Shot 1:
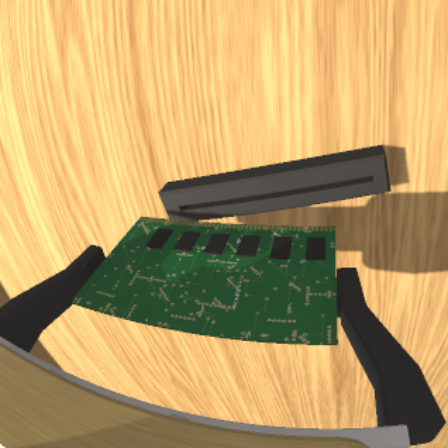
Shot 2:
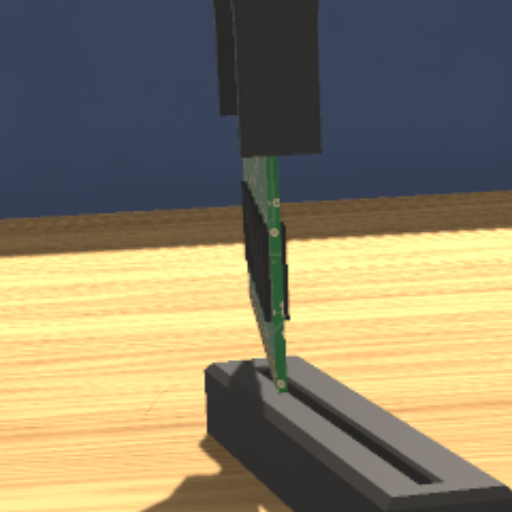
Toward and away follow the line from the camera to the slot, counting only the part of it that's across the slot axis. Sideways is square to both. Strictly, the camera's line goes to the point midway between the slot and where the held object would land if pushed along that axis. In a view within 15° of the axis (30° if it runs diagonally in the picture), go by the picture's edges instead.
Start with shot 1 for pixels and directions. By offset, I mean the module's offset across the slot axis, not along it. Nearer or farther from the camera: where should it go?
nearer

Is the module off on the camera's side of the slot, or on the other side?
the other side

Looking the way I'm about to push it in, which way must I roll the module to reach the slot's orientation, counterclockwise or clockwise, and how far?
Counterclockwise, 11°.

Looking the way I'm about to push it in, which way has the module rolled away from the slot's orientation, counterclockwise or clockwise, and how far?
Clockwise, 11°.

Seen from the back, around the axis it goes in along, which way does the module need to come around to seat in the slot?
Counterclockwise

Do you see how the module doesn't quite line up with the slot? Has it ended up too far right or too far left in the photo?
It's ended up too far left.

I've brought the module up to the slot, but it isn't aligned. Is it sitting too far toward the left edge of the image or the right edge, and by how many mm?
The left edge, 12.2 mm

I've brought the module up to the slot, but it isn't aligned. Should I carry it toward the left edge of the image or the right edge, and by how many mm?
The right edge, 12.2 mm
